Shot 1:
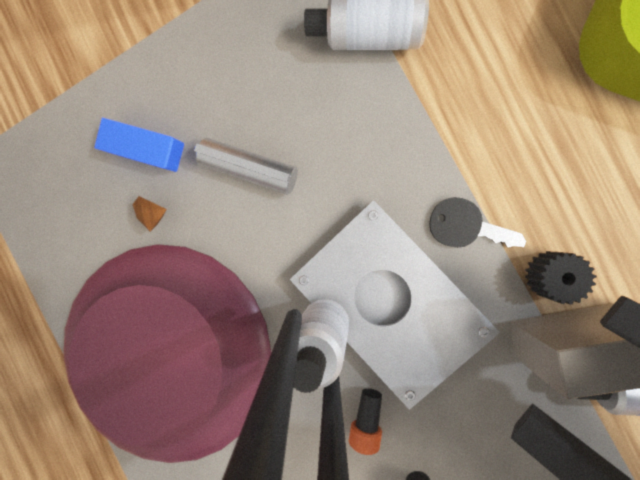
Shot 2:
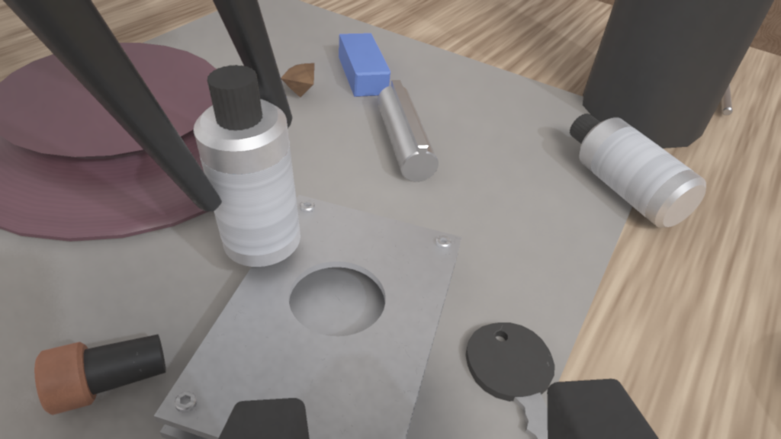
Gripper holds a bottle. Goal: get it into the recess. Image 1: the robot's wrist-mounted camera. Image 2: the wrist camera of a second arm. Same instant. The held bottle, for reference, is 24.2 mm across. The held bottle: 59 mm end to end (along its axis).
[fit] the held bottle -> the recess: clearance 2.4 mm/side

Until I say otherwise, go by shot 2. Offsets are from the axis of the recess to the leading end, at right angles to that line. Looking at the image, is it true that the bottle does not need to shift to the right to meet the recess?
No
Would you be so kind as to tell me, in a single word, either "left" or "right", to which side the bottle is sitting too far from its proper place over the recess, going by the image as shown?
left
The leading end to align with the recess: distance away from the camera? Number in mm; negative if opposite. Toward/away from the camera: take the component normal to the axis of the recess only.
-22
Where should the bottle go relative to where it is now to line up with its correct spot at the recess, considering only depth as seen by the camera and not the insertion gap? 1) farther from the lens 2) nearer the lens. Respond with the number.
2
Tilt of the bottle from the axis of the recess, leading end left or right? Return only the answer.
Right
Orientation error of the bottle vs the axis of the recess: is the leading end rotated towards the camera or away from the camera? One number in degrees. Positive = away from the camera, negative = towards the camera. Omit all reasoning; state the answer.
+1
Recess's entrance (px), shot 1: (382, 298)
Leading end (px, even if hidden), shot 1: (325, 321)
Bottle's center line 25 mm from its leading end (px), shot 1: (319, 339)
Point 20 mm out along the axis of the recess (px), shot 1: (385, 306)
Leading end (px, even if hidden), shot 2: (262, 242)
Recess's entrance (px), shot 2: (337, 296)
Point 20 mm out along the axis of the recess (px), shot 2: (339, 250)
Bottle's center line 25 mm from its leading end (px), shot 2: (251, 182)
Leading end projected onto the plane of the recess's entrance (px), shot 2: (263, 247)
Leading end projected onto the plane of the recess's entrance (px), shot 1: (326, 320)
